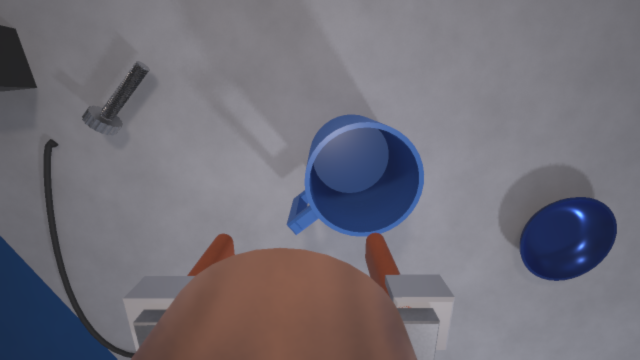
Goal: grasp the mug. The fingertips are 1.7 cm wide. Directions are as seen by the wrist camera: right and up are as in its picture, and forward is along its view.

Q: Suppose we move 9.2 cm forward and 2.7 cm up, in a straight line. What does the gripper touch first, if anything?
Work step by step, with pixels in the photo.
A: Path of the gripper's tip: [299, 248] to [308, 186]
Height above the table: 16.2 cm to 6.6 cm
Nothing is in the way.
Answer: Nothing

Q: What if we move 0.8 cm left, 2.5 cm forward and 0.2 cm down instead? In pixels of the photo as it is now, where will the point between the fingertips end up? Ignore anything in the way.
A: [288, 241]

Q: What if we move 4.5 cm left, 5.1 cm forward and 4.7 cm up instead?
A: [238, 159]

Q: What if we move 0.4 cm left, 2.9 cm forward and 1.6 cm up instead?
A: [296, 208]

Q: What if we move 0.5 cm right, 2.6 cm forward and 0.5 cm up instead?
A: [311, 228]
